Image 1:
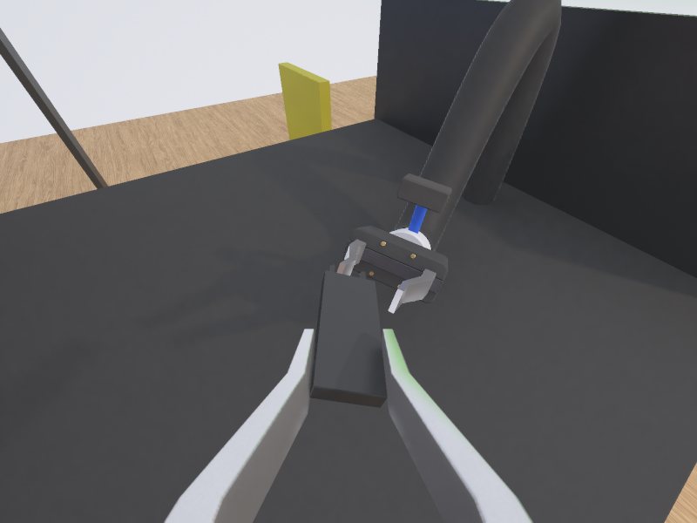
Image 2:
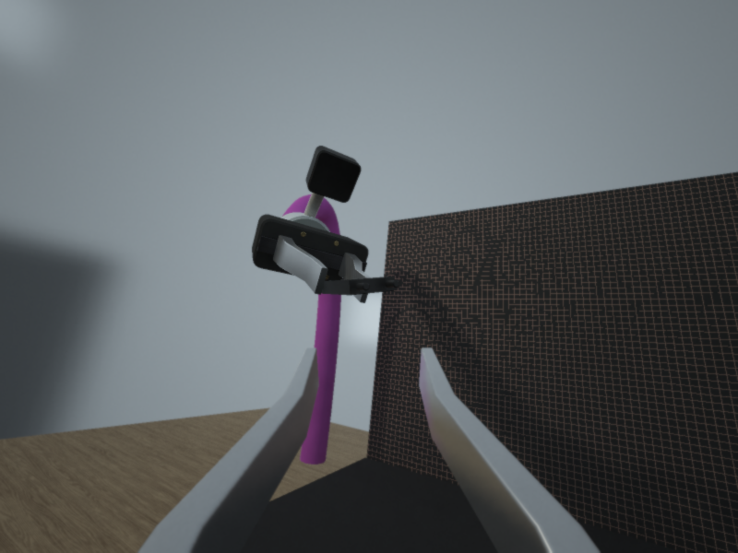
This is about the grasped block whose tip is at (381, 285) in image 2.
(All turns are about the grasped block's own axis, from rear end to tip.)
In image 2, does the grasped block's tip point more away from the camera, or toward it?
toward
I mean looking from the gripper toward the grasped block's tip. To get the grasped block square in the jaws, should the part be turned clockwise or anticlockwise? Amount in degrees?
16° anticlockwise
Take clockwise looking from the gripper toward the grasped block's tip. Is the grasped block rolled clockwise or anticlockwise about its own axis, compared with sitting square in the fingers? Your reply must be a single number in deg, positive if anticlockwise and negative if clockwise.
-16
